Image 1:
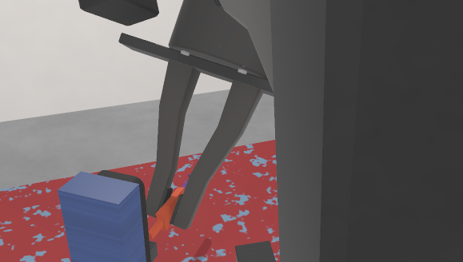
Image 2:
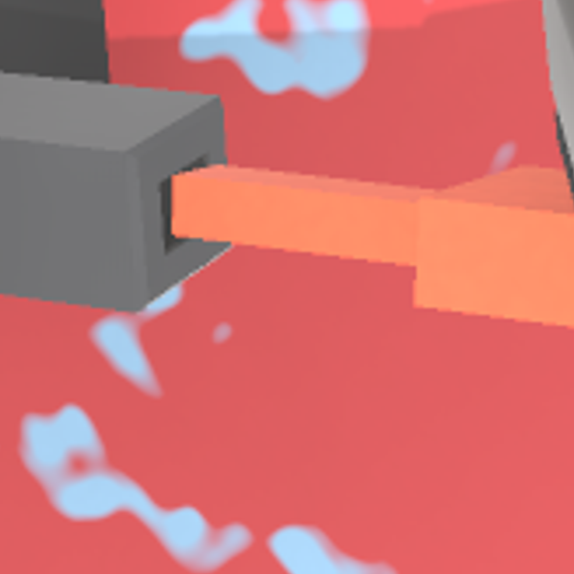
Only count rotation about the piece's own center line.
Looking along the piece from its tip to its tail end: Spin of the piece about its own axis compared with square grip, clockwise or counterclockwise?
Counterclockwise
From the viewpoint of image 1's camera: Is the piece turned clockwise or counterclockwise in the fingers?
Counterclockwise
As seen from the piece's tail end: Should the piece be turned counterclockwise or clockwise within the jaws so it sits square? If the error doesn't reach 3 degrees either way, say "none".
Counterclockwise
